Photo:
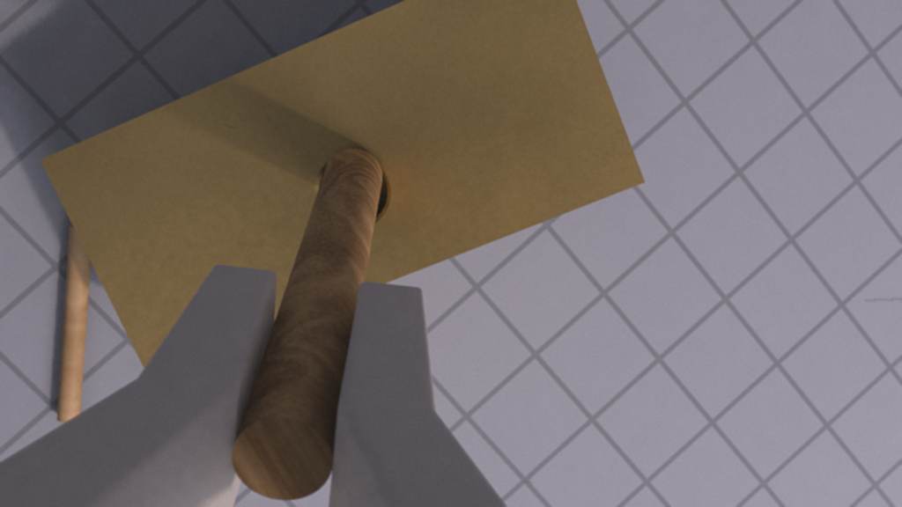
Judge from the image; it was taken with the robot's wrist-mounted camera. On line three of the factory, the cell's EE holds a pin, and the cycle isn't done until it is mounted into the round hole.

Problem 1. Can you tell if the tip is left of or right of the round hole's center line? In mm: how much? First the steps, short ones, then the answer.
Tip at (353, 175), round hole at (352, 192)
Gap along the axis ≈ 1.3 mm
Pushed straight in, it lands at (355, 174)
Its miss has a component of 2.8 px right
Scale that way ≈ 5.32 px/mm
Offset = 2.8 / 5.32 = 0.5 mm
Answer: 0.5 mm right
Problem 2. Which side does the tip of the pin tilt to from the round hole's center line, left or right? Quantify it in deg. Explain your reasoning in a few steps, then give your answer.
Tip at (353, 175)
50 mm back along its center line: (321, 304)
If it were straight, that would be at (290, 229)
The difference has a component of 26.2 px right
At about 7.3 px/mm, that's 26.2 / 7.3 = 3.6 mm
Its rear end leans asin(3.6 / 50) = 4° that way, so its tip points left
Answer: 4° left
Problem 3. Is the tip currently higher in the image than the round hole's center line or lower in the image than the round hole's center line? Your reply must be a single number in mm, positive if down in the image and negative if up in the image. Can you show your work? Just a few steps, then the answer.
Tip at (353, 175), round hole at (352, 192)
Gap along the axis ≈ 1.3 mm
Pushed straight in, it lands at (355, 174)
Its miss has a component of 17.2 px up in the image
Scale that way ≈ 5.32 px/mm
Offset = 17.2 / 5.32 = 3.2 mm
Answer: -3.2
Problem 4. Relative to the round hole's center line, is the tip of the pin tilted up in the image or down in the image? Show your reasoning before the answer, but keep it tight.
Tip at (353, 175)
50 mm back along its center line: (321, 304)
If it were straight, that would be at (290, 229)
The difference has a component of 76.9 px down in the image
At about 7.18 px/mm, that's 76.9 / 7.18 = 10.7 mm
Its rear end leans asin(10.7 / 50) = 12° that way, so its tip points up in the image
Answer: Up
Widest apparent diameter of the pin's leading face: 58 px
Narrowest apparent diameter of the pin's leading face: 53 px
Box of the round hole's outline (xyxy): [318, 157, 387, 226]
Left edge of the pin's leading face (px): (325, 176)
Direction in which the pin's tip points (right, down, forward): [0.00, -0.42, 0.91]
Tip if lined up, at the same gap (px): (351, 193)
